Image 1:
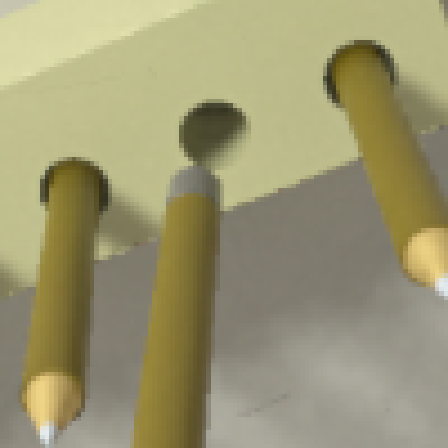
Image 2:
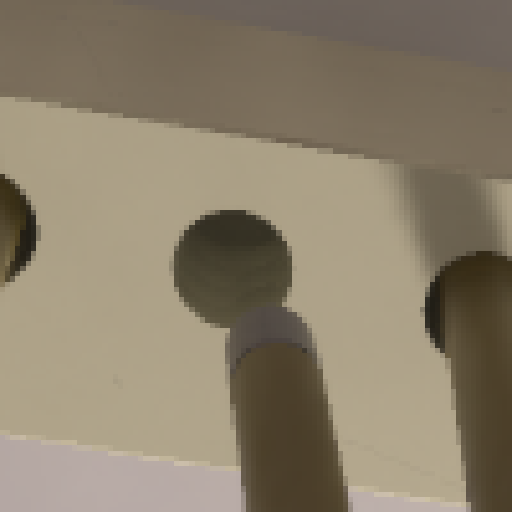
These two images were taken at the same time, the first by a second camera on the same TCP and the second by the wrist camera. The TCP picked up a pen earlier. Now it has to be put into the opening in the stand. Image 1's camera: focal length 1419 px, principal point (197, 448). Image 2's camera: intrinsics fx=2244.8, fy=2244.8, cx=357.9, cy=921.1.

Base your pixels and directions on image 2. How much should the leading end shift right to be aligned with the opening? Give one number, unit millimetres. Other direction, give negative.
-4.1

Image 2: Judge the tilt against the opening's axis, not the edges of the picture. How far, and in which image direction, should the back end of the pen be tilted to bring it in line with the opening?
4° to the left

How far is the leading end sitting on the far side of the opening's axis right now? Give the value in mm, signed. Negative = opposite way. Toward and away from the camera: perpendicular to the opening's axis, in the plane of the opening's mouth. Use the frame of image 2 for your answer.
0.4

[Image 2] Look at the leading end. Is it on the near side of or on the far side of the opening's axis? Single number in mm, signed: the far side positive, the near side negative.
0.4
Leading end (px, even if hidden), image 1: (195, 189)
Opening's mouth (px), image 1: (214, 135)
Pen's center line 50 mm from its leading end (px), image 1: (178, 348)
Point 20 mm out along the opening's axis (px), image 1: (220, 180)
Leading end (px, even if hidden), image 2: (269, 346)
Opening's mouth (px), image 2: (232, 269)
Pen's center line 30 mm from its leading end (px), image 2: (291, 476)
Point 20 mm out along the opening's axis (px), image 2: (226, 337)
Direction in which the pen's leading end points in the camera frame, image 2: [-0.09, -0.57, 0.82]
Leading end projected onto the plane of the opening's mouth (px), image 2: (273, 277)
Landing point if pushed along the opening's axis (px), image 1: (191, 143)

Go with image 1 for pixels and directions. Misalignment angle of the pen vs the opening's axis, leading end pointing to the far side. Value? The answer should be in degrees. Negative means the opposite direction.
-1
